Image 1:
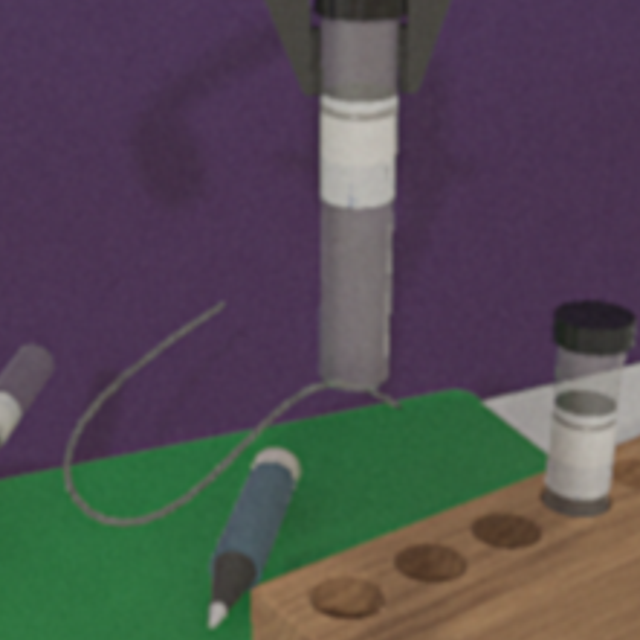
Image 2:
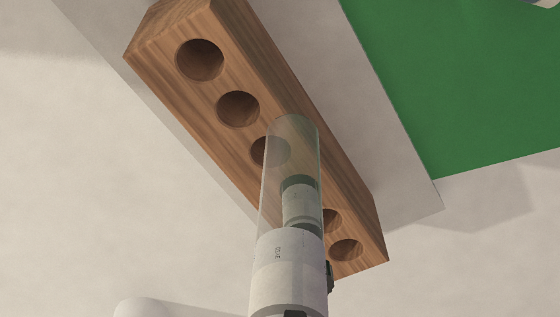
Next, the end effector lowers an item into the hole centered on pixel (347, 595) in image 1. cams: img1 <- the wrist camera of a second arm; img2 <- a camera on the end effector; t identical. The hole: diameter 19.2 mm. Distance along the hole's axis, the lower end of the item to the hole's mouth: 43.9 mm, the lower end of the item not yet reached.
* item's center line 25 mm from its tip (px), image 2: (291, 183)
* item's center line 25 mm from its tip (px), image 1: (355, 290)
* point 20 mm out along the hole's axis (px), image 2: (194, 86)
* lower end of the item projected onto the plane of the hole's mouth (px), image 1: (350, 520)
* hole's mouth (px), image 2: (200, 61)
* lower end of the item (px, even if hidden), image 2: (292, 134)
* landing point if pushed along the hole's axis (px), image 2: (287, 71)

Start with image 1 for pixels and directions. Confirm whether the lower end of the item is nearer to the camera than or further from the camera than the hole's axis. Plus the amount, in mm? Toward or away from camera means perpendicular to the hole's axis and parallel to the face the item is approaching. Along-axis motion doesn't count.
further, 35.5 mm

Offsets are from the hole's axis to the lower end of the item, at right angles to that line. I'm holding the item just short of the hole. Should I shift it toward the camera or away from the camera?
I should shift it toward the camera.
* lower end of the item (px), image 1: (353, 377)
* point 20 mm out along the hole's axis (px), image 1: (348, 526)

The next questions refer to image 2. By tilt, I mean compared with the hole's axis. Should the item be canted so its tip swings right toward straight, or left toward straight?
Left

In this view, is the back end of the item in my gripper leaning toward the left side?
Yes
